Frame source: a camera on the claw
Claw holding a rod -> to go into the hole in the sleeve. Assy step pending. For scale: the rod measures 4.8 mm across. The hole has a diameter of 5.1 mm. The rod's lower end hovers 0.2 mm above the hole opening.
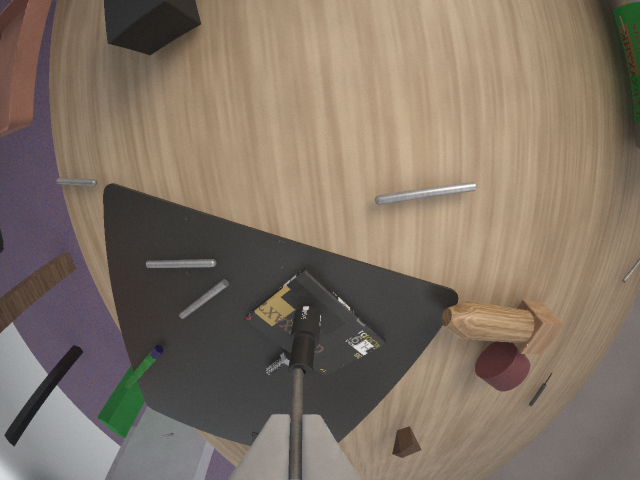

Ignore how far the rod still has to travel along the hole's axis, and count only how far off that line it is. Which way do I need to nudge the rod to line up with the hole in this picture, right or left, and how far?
Right, 1.1 mm
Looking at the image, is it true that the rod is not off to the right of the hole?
Yes
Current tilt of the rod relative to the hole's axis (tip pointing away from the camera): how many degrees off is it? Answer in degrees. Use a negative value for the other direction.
1.1
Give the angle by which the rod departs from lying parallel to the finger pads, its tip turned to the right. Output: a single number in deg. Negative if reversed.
0.0
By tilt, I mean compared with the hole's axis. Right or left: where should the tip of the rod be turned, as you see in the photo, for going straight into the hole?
right
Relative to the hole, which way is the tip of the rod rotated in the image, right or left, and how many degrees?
Left, 4.8 degrees
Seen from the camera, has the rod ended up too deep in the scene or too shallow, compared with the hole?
Too shallow
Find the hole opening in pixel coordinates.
(300, 371)
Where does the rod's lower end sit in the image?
(298, 368)
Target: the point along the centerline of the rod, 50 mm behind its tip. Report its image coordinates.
(295, 473)
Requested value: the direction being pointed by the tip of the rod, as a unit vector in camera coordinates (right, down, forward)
[-0.04, -0.39, 0.92]
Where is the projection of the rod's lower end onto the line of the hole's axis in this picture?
(300, 372)
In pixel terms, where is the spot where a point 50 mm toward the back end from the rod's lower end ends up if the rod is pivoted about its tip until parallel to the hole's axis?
(283, 472)
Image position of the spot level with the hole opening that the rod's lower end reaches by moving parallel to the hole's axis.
(298, 368)
